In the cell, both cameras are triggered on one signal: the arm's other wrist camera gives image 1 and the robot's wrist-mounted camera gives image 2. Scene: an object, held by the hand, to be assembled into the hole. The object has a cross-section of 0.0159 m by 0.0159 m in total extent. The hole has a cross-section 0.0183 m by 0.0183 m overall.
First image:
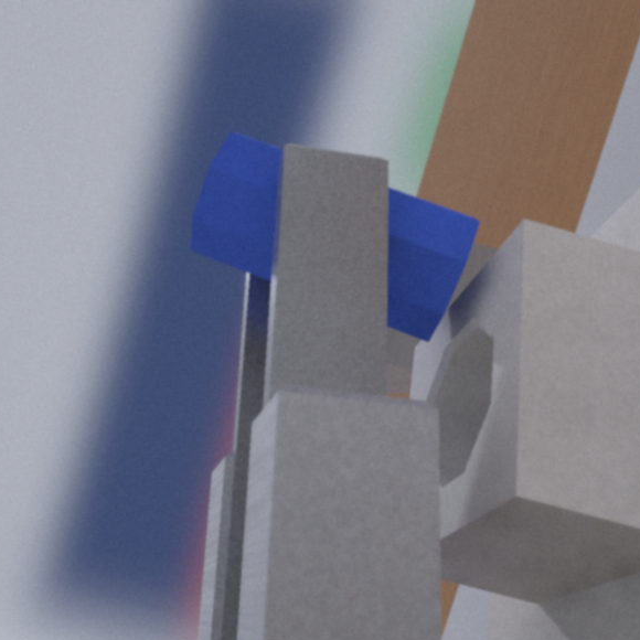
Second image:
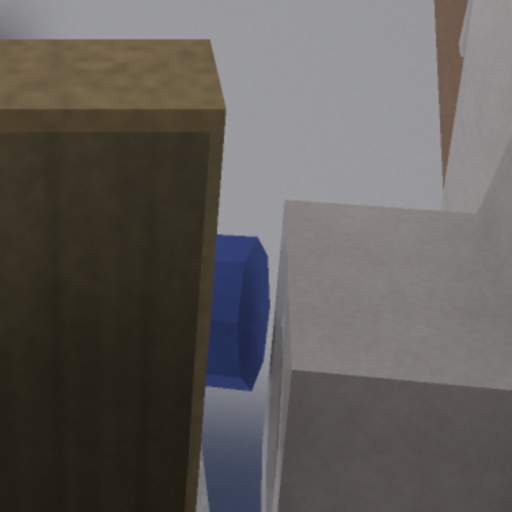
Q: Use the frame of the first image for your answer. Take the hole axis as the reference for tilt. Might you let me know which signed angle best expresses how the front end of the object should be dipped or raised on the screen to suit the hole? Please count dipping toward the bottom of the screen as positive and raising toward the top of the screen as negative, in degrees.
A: -6°
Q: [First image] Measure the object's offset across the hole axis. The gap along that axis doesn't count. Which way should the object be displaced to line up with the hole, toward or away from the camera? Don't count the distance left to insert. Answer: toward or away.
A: toward
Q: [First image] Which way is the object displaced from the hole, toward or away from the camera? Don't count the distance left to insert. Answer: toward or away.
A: away
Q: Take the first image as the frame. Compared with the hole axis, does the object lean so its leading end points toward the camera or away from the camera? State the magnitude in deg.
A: Toward, 12°
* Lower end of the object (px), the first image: (452, 279)
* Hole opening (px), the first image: (453, 404)
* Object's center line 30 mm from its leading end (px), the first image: (234, 198)
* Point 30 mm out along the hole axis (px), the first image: (209, 338)
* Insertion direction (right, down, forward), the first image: [0.96, 0.26, 0.05]
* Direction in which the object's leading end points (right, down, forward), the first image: [0.92, 0.37, -0.15]
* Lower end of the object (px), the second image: (254, 314)
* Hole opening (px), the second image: (273, 417)
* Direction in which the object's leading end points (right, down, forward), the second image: [0.93, 0.03, -0.36]
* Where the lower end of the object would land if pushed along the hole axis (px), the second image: (274, 315)
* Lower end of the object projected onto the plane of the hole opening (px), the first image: (468, 284)
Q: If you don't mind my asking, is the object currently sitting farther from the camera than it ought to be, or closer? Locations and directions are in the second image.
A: farther
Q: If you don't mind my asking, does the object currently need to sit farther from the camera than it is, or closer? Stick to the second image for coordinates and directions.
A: closer
